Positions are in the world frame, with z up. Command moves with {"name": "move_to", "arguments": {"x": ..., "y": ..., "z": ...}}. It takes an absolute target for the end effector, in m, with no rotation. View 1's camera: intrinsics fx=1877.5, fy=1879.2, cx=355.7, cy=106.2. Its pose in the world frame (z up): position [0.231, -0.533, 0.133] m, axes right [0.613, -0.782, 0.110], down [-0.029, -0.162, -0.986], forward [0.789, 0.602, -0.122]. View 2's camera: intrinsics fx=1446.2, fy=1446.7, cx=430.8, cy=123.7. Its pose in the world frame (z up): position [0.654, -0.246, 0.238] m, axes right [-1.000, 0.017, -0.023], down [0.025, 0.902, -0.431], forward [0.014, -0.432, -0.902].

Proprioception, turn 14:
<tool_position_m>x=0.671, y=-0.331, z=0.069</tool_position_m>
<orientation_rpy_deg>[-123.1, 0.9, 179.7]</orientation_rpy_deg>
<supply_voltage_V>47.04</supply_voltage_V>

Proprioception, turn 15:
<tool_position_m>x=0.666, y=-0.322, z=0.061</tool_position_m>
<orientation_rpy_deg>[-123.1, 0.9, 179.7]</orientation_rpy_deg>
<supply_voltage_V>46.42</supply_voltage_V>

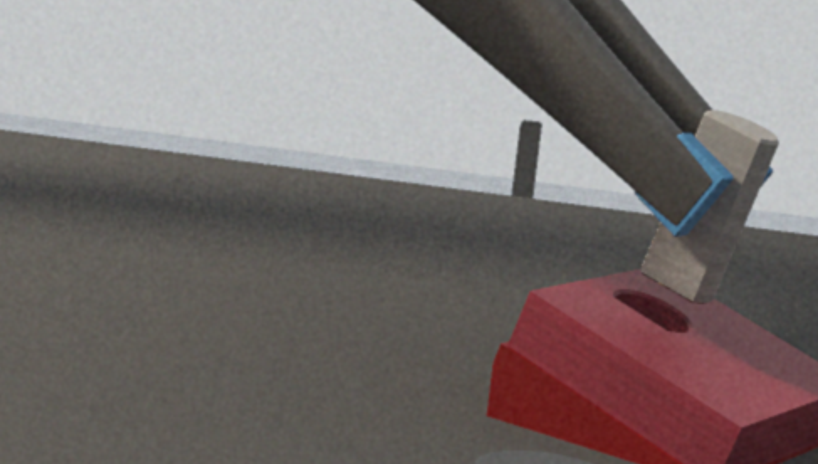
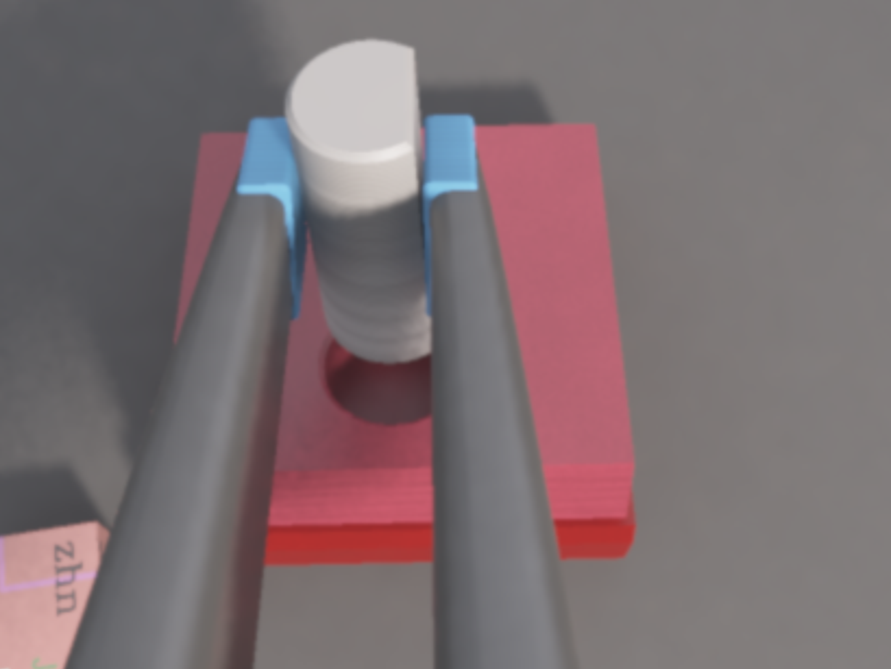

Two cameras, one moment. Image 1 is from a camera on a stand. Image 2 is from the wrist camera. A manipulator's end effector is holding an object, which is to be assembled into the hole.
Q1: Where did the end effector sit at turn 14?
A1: x=0.671, y=-0.331, z=0.069
